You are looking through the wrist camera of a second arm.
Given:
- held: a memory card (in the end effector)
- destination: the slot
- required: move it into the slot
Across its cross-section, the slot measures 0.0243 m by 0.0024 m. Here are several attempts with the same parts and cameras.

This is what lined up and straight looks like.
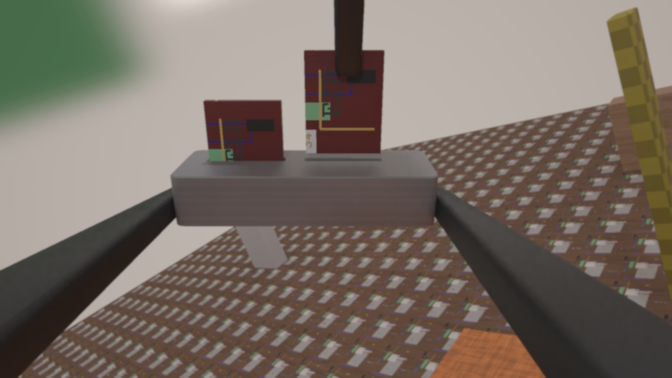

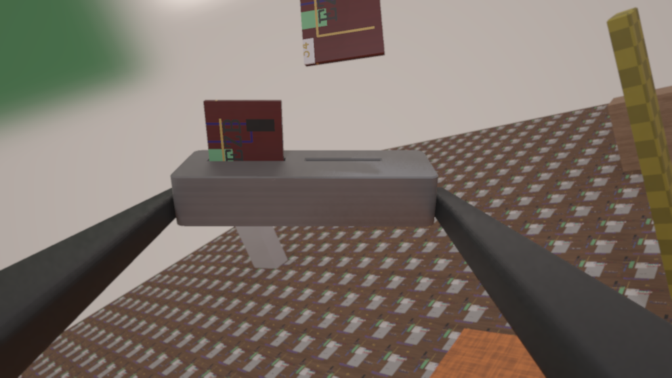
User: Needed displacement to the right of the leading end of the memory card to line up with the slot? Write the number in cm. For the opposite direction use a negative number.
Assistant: -0.01
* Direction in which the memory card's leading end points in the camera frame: [0.07, 0.99, -0.13]
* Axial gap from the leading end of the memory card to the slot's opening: 3.16 cm

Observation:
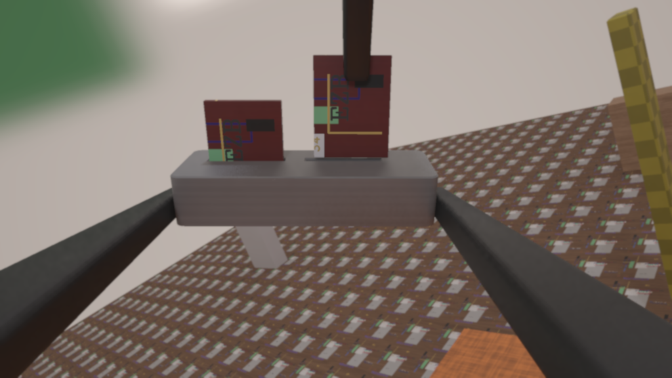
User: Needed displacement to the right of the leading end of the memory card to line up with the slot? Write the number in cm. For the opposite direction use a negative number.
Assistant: -0.25
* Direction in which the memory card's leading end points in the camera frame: [0.00, 0.95, 0.30]
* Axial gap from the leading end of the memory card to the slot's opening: 0.07 cm

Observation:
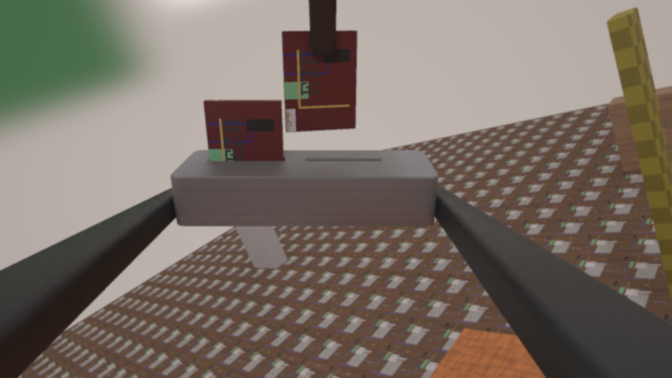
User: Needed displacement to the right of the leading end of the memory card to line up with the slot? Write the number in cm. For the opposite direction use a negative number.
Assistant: 0.74
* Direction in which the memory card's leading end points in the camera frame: [0.00, 0.93, 0.36]
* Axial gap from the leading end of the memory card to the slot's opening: 0.74 cm

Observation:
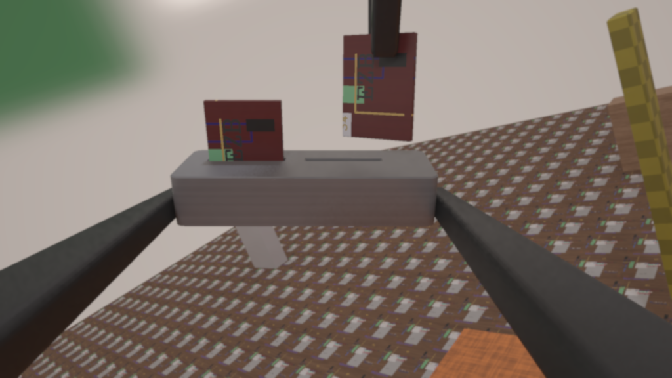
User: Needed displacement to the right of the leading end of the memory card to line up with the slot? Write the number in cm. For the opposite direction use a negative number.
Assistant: -1.05
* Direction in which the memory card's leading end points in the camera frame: [0.00, 0.97, 0.24]
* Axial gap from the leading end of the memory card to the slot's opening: 0.69 cm

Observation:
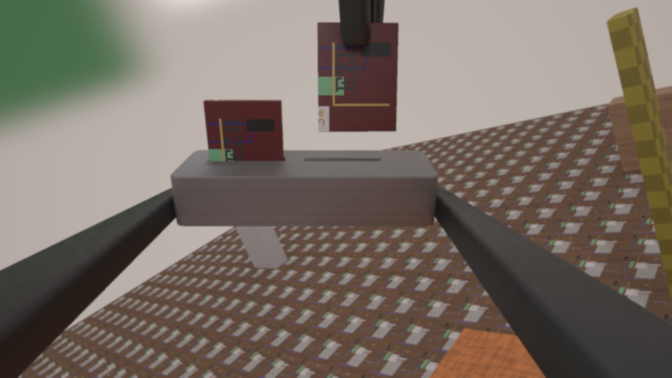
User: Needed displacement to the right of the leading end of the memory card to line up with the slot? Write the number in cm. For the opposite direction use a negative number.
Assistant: -0.43
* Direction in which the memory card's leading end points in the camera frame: [0.00, 0.98, 0.19]
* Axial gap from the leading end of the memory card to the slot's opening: 1.04 cm

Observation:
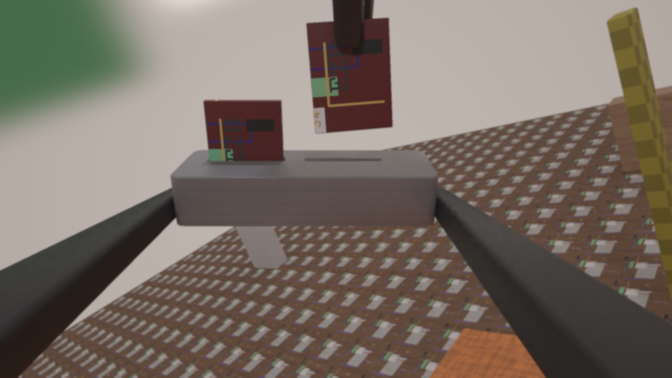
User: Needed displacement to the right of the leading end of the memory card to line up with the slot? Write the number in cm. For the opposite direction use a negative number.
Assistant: -0.33
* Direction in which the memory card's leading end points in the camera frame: [0.07, 0.96, 0.28]
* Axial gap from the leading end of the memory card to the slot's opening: 1.08 cm

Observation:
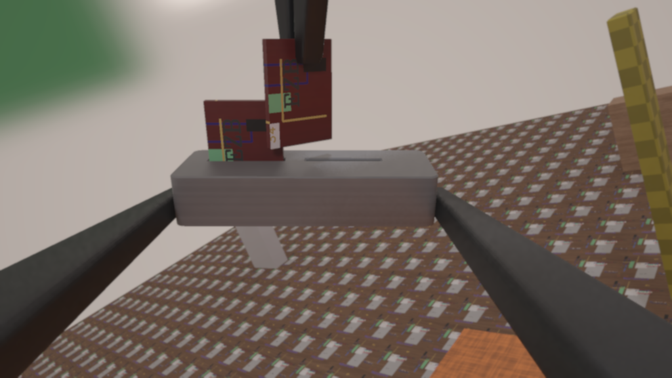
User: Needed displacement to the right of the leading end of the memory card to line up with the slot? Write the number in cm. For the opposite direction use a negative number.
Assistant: 1.36
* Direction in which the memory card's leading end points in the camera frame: [0.00, 0.95, 0.31]
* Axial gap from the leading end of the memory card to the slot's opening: 0.54 cm
